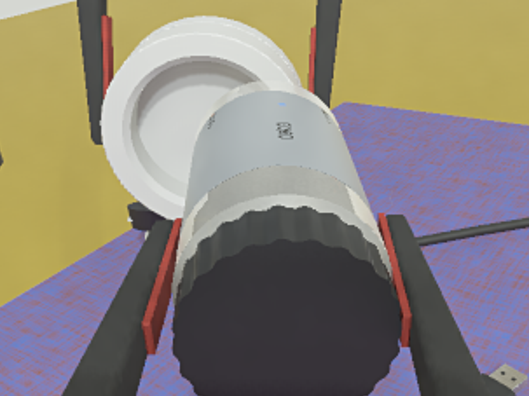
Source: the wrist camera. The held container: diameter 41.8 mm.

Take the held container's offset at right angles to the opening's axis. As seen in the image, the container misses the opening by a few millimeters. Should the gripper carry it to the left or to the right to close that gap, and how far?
To the left, 18.7 mm
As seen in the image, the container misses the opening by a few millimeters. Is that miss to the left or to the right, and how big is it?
To the right, 18.7 mm
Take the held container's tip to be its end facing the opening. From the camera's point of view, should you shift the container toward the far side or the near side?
The far side
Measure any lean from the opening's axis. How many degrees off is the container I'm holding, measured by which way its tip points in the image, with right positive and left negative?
-2.9°
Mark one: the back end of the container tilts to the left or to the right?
right
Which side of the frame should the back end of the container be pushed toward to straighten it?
Left
